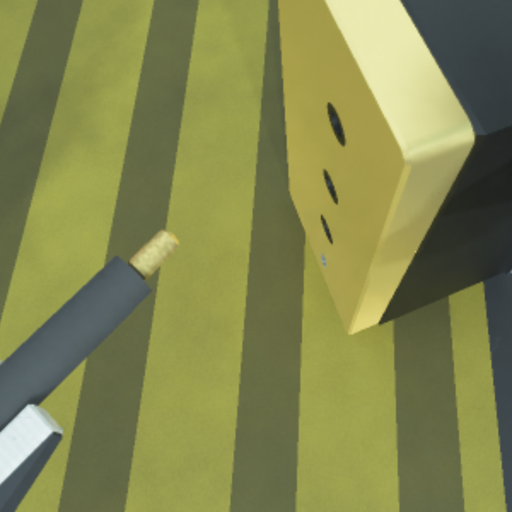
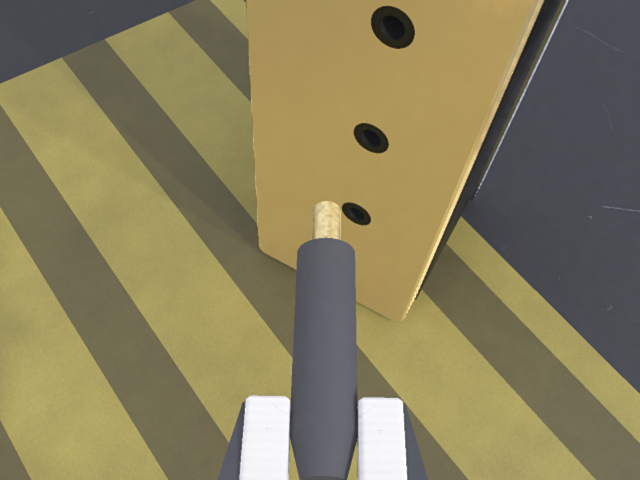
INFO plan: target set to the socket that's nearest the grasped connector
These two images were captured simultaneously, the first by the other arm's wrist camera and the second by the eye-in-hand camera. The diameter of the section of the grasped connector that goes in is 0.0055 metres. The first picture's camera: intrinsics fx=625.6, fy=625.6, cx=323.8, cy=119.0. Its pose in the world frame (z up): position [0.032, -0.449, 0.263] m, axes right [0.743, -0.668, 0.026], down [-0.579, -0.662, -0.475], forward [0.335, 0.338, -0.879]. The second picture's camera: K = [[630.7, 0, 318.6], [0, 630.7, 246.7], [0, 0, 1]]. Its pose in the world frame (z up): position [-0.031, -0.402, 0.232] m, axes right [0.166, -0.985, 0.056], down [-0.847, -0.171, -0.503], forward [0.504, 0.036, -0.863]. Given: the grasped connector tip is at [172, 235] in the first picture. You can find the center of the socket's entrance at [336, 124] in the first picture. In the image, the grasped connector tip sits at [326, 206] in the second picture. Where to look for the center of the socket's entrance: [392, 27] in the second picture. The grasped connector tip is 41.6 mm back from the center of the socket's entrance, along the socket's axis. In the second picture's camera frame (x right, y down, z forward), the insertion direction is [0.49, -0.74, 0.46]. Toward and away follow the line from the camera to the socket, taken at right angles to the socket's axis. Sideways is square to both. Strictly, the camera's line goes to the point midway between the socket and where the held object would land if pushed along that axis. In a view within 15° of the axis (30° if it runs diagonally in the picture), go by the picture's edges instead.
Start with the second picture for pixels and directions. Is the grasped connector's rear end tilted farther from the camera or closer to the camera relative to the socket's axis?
closer
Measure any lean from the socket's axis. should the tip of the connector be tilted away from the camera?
no
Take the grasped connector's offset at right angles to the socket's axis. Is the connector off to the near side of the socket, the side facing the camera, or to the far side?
far
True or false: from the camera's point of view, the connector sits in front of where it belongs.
False
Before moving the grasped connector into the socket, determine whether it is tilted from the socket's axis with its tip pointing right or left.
left
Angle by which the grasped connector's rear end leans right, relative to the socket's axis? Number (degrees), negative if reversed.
26
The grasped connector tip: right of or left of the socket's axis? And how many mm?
10.3 mm right
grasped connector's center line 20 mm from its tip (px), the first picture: [100, 306]
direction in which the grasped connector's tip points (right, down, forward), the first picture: [0.64, -0.64, 0.43]
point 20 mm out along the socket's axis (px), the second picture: [349, 85]
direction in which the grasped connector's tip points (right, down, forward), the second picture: [0.02, -0.83, 0.55]
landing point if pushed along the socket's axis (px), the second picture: [415, 76]
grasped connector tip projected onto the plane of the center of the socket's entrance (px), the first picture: [346, 171]
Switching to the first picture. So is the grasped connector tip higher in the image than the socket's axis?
no
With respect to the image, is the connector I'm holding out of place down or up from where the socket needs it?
down
